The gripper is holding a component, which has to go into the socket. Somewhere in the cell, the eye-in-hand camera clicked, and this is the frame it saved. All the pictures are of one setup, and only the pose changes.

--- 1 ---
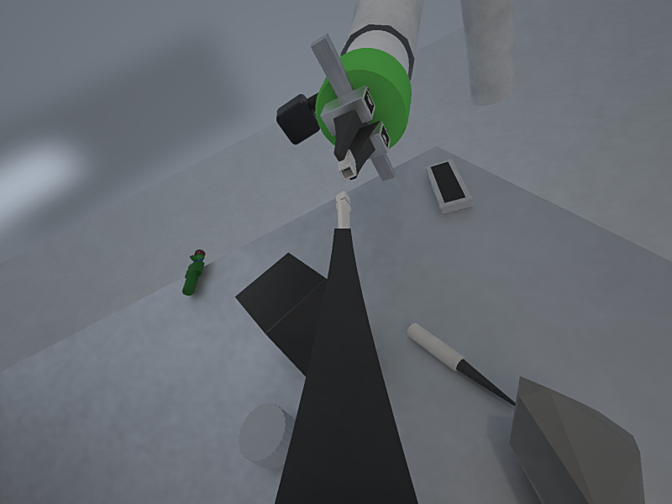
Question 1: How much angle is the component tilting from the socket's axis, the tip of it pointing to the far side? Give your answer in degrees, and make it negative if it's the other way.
-2

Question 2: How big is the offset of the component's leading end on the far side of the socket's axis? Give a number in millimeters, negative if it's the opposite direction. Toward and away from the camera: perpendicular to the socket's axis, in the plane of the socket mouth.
2.5

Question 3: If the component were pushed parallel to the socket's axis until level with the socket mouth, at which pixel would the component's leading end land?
[342, 176]

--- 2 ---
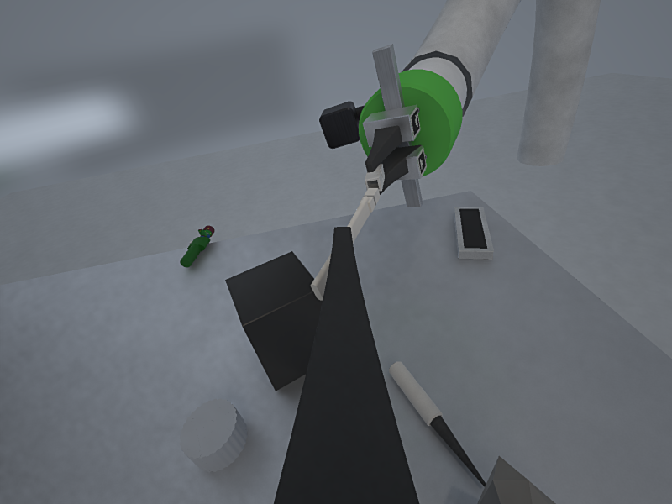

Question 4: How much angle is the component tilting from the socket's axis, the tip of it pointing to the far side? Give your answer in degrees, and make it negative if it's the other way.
-14

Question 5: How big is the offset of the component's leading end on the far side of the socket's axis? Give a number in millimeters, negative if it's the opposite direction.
-2.8

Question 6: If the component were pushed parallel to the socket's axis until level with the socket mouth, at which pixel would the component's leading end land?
[377, 181]

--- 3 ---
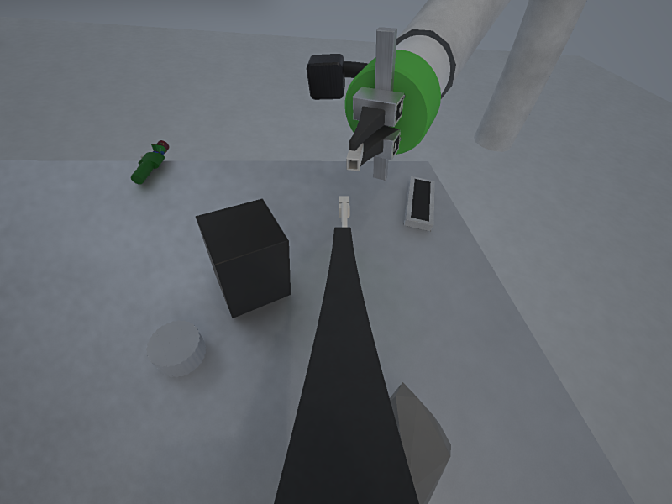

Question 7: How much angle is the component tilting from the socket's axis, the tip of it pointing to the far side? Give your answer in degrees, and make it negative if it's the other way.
8

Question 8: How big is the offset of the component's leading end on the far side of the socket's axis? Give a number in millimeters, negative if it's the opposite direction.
-1.1

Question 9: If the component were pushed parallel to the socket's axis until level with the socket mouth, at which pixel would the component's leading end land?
[353, 163]

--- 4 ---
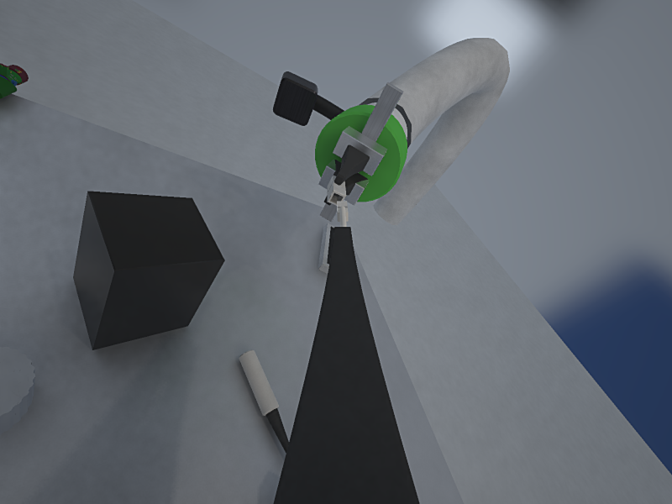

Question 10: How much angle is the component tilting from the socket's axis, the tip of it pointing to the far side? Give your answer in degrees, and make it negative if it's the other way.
0

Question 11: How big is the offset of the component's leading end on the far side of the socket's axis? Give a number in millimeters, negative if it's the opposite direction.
-1.1

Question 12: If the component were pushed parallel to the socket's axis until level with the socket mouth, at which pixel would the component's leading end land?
[341, 197]

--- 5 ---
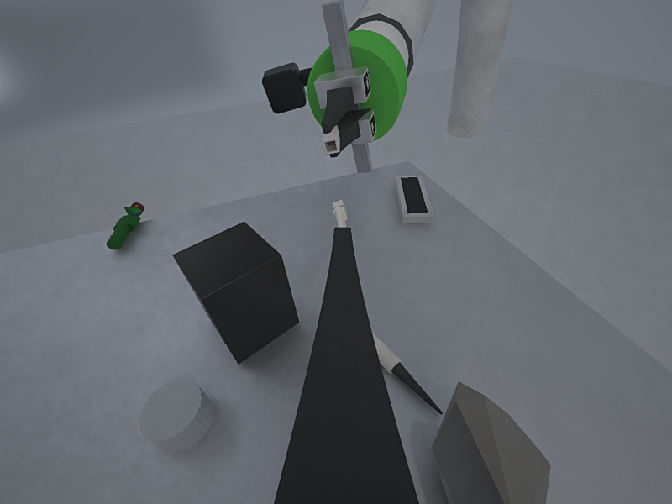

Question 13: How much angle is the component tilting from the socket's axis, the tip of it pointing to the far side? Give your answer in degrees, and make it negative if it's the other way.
3

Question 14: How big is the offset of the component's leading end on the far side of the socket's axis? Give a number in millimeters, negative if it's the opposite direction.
24.8

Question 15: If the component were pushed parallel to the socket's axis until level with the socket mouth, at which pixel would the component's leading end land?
[339, 185]

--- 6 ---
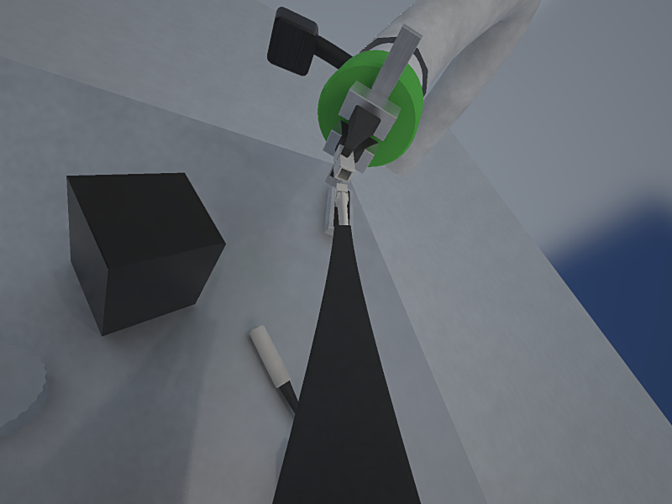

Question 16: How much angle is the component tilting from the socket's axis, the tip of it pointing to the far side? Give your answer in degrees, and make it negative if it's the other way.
0

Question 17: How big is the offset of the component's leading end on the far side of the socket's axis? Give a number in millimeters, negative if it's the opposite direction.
6.8

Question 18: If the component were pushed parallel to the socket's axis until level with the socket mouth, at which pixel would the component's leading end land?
[340, 185]

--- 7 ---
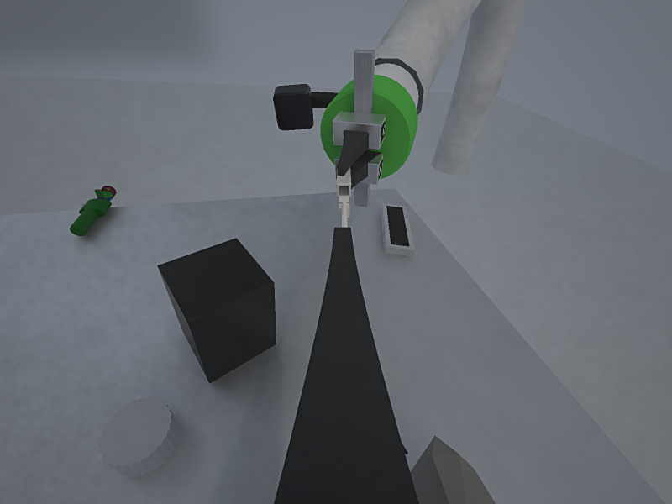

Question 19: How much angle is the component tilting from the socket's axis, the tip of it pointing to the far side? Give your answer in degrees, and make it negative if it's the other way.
0

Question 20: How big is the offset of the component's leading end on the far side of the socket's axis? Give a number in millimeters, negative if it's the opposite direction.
0.0

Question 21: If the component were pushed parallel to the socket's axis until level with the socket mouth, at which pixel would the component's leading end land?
[343, 190]

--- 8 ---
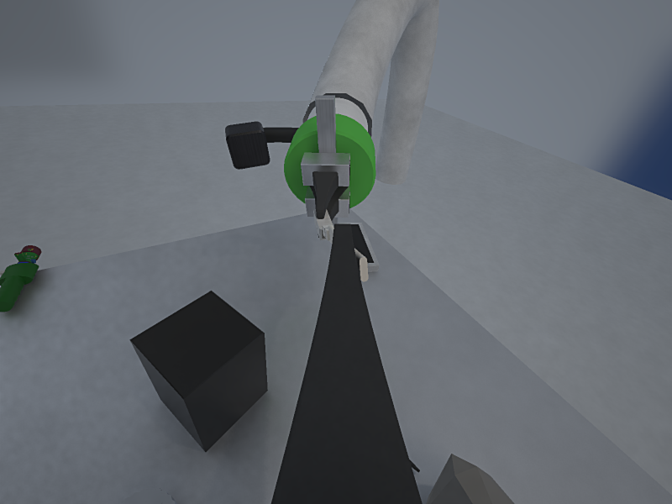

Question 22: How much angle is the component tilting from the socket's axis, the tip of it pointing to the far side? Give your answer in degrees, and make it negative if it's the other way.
20

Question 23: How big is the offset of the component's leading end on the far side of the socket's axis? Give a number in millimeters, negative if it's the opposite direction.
-4.0

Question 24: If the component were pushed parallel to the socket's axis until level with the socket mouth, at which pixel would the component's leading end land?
[326, 228]
